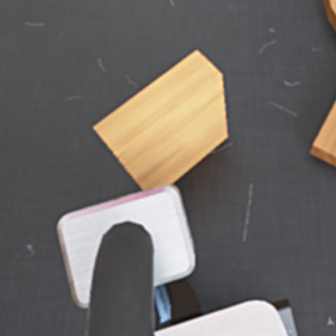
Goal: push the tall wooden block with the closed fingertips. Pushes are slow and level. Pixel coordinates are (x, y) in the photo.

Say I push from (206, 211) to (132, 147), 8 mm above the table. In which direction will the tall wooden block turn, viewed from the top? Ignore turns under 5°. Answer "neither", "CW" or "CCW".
CW
